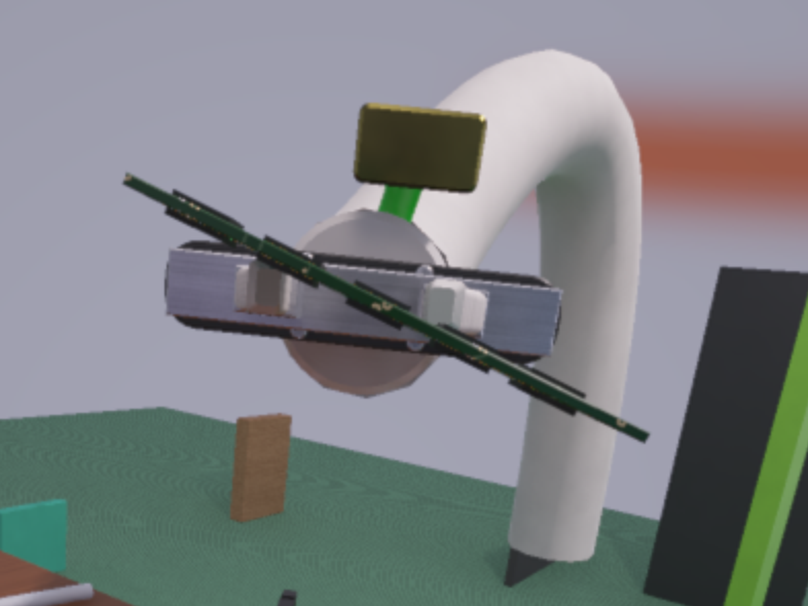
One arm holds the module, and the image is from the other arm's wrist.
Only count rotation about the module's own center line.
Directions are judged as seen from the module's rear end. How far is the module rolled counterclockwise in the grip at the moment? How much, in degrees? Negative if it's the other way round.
19
